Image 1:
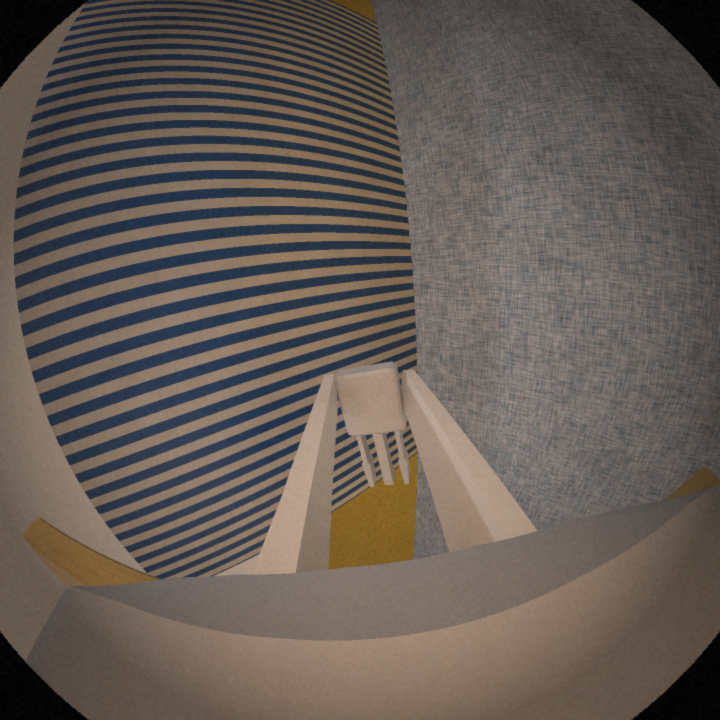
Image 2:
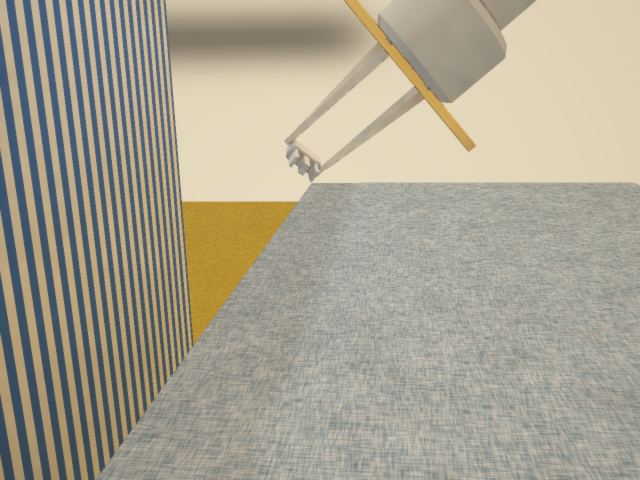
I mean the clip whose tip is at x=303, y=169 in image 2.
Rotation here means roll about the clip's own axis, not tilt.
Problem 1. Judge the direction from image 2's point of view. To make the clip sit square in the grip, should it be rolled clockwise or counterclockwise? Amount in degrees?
Clockwise, 12°

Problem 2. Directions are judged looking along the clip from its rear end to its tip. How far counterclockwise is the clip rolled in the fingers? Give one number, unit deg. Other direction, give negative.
-12

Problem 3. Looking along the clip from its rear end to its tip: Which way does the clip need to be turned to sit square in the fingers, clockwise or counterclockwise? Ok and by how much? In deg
Counterclockwise, 12°

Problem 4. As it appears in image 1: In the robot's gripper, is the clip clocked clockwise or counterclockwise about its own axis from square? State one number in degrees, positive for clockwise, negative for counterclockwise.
12
